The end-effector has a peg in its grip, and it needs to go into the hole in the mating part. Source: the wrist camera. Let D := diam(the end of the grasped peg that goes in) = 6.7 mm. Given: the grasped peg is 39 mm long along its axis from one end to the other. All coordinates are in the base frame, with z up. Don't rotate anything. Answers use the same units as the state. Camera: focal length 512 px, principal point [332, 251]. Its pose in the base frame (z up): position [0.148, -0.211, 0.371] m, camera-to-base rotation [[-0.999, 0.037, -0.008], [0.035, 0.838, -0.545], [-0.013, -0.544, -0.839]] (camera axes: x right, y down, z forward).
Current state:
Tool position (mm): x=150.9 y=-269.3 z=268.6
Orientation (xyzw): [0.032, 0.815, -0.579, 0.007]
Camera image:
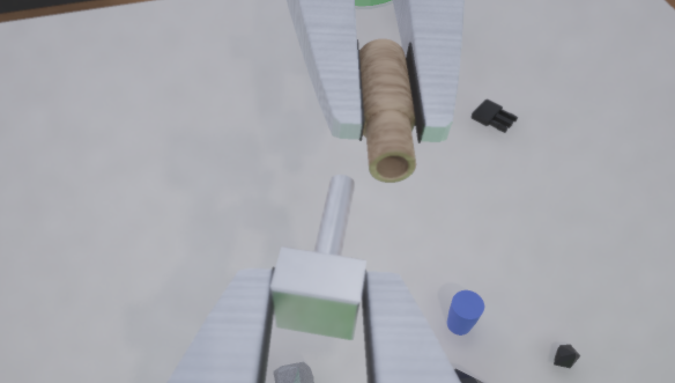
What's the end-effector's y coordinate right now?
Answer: -269.3
